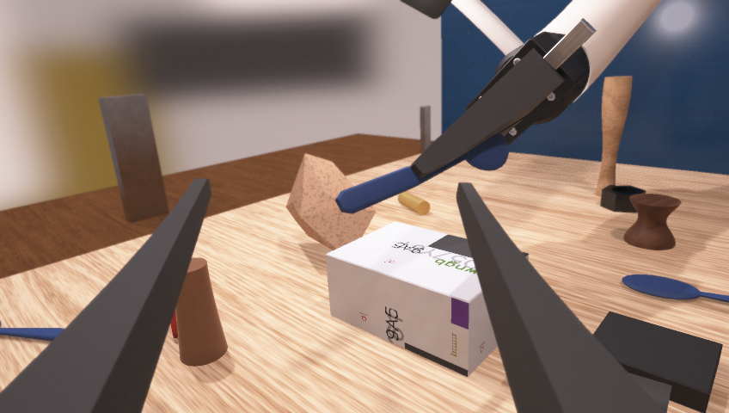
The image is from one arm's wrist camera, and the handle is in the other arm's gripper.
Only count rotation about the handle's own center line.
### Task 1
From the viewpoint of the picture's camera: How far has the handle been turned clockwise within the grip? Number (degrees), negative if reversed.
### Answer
7
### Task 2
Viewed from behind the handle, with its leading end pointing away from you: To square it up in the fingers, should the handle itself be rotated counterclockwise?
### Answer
no
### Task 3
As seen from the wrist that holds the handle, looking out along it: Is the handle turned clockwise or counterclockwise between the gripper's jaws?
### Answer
counterclockwise
